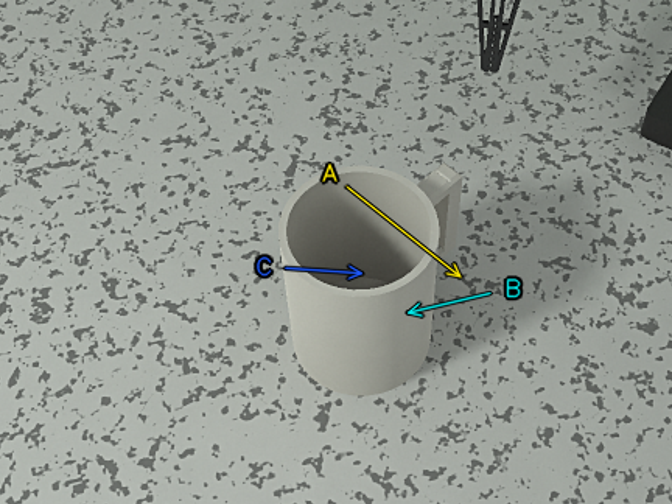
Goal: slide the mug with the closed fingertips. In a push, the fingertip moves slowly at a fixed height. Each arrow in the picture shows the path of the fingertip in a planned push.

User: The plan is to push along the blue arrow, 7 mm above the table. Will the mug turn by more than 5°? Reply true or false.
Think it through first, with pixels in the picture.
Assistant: The push goes from [285, 268] to [361, 273].
In the picture, it goes mostly right.
The center of mass is at [369, 283]. Projected to the push's height, it's at [370, 319].
The push's line passes above the center of mass.
Pushing right, above the center of mass, turns it clockwise.
Answer: true
